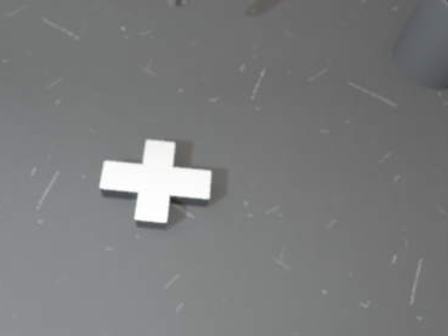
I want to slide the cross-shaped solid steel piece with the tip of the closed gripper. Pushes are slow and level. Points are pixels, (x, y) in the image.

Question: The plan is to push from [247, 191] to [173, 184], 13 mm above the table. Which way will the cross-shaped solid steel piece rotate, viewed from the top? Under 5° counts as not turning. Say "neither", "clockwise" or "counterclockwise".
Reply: neither
